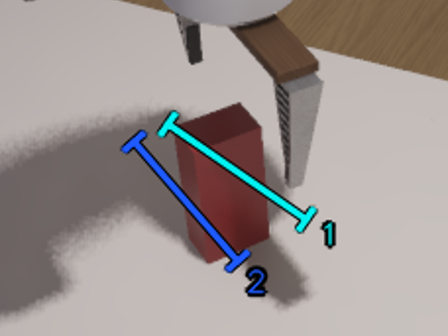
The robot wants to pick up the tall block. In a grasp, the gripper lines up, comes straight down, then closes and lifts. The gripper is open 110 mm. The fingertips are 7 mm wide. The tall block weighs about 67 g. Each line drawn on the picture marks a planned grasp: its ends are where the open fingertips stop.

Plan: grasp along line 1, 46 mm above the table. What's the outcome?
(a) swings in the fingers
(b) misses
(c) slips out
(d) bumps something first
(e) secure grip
e
